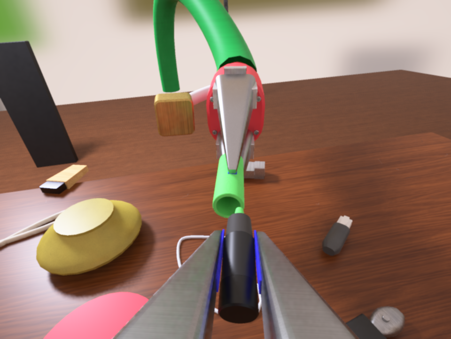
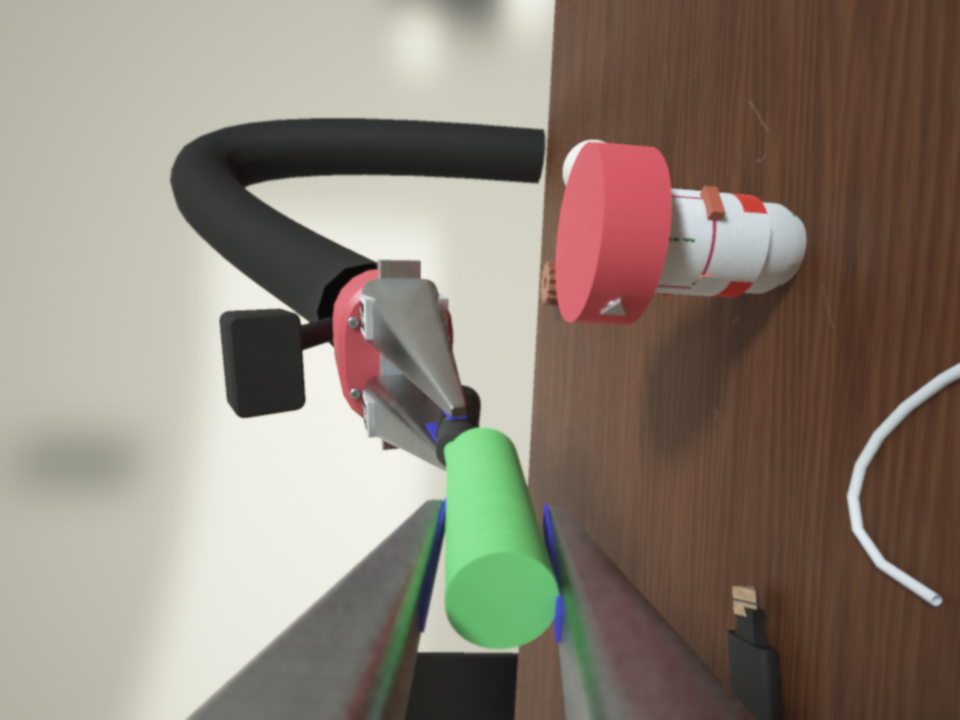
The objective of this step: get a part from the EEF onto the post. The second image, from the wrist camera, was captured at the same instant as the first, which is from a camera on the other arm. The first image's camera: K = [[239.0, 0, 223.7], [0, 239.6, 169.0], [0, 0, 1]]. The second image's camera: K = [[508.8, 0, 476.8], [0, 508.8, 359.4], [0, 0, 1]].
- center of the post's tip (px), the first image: (239, 209)
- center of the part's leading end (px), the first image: (228, 206)
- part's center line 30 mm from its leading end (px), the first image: (230, 176)
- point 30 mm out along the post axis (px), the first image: (239, 173)
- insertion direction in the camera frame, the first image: [-0.06, 0.58, -0.81]
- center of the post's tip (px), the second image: (453, 463)
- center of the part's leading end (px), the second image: (482, 460)
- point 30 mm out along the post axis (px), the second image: (443, 527)
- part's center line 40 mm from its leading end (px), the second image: (497, 566)
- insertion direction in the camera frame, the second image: [0.02, -0.25, 0.97]
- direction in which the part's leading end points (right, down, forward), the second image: [-0.05, -0.25, 0.97]
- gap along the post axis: 10.2 mm
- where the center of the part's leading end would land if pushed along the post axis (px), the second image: (482, 443)
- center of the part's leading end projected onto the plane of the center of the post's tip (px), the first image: (227, 220)
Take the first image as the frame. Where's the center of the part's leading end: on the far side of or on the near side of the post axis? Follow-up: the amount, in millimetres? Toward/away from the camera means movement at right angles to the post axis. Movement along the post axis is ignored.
far side, 7.9 mm
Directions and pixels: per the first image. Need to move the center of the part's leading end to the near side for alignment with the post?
yes
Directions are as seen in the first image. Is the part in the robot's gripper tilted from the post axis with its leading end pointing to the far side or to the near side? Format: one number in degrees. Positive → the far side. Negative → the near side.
-4
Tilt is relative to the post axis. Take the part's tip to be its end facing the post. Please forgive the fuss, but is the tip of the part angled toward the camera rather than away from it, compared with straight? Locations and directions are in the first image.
Yes
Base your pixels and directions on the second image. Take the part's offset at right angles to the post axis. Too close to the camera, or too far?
Too close.
